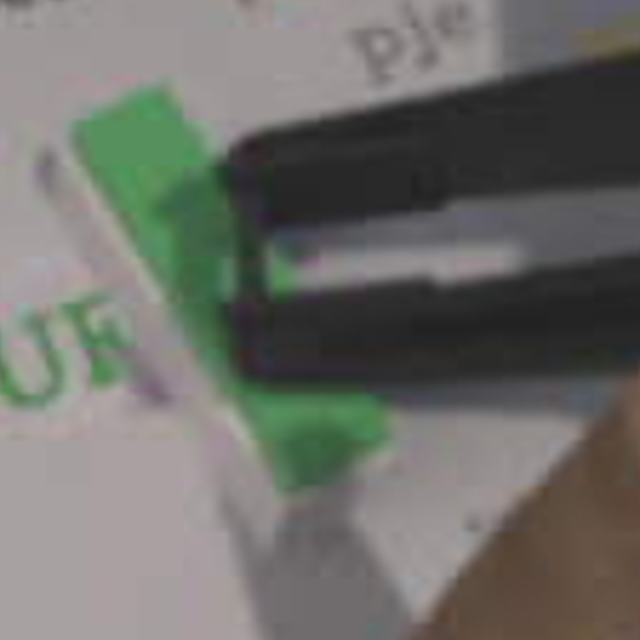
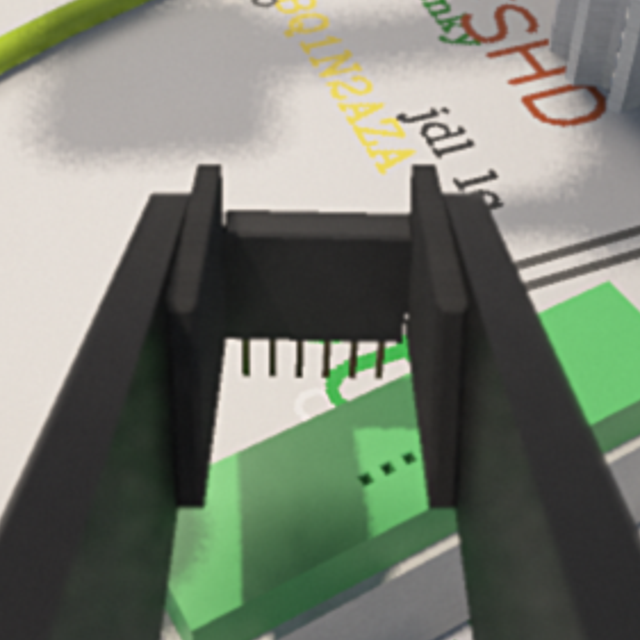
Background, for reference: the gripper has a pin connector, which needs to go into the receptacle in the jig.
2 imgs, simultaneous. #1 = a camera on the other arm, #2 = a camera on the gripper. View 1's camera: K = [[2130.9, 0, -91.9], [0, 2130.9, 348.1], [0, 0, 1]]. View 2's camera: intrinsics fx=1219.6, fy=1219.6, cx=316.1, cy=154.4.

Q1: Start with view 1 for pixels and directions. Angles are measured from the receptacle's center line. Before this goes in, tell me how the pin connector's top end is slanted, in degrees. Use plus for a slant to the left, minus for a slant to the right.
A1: +5°
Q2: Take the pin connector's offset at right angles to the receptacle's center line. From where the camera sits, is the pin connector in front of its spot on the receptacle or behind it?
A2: in front
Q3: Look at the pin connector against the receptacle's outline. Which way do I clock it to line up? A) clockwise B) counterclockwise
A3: B
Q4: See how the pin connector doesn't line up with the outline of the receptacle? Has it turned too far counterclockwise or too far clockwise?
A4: clockwise
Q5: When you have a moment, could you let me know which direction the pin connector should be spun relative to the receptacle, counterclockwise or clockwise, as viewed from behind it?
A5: Counterclockwise
